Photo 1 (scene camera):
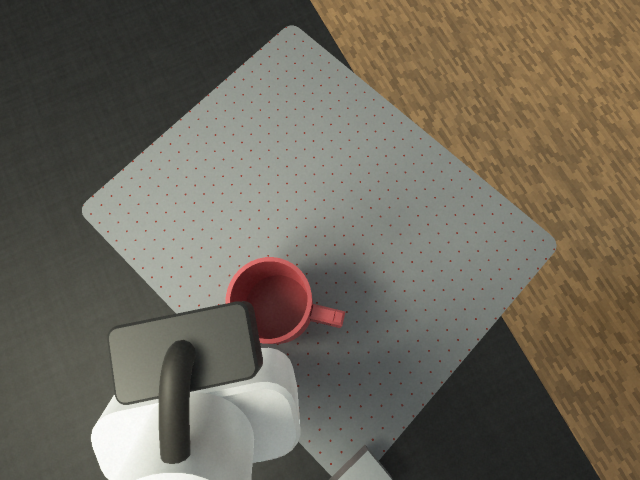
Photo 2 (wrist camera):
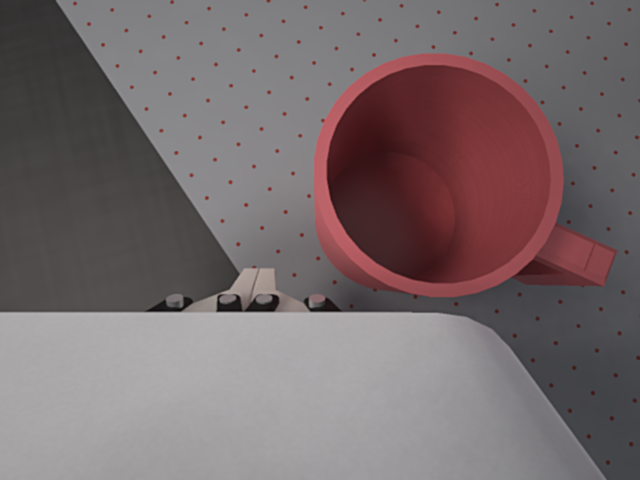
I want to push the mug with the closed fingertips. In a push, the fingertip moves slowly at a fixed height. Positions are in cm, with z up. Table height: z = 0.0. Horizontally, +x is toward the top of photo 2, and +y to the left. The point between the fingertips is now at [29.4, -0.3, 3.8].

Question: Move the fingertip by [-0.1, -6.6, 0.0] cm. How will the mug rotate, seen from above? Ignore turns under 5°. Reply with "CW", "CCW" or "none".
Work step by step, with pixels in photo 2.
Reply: The push goes from [261, 295] to [443, 298].
In photo 2, it goes mostly right.
The center of mass is at [417, 210]. Projected to the push's height, it's at [421, 207].
The push's line passes below the center of mass.
Pushing right, below the center of mass, turns it counterclockwise.
Answer: CCW

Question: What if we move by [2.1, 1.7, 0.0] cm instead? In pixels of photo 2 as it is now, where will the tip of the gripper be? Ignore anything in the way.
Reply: [215, 238]

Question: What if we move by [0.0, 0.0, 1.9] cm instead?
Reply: [252, 297]

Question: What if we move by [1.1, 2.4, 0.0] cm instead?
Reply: [196, 263]
